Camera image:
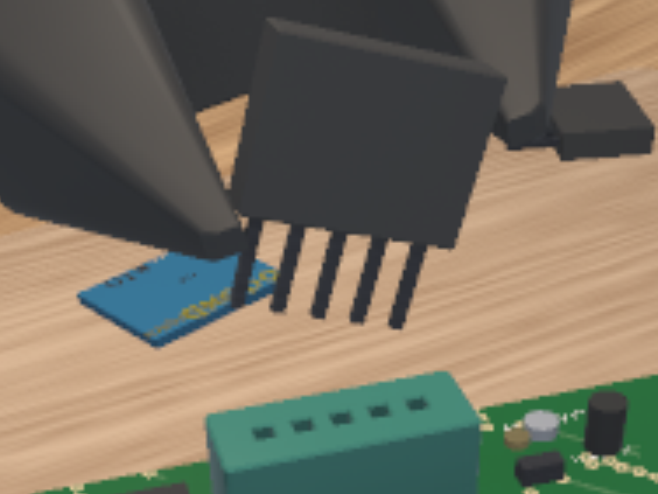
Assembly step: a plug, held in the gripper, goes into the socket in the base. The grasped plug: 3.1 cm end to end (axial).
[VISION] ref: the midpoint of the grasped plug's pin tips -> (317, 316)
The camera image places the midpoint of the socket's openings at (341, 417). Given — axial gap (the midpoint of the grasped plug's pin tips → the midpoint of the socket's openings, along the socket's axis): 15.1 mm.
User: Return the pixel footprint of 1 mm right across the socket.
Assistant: 7.9

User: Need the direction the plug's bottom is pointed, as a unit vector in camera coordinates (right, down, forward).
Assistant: [-0.23, 0.83, 0.51]

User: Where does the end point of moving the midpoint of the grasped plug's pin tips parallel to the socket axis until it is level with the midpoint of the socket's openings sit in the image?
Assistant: (321, 421)

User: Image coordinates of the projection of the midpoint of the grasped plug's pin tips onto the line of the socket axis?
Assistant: (338, 312)

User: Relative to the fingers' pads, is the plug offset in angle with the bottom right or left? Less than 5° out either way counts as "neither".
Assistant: Left

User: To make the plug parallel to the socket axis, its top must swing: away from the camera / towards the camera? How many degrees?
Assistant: 9° towards

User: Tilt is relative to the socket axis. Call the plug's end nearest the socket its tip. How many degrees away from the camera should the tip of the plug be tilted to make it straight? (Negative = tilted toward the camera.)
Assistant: 9°

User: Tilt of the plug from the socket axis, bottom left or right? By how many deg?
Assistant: 16° left

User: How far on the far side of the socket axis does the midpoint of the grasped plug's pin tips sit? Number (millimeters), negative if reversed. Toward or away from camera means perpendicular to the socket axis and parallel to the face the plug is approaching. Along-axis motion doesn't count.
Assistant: -1

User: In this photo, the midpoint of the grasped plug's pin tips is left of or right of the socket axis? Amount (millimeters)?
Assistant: 3 mm left

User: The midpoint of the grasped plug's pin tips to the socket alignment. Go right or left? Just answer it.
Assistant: Right

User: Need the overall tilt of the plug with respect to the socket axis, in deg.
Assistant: 19
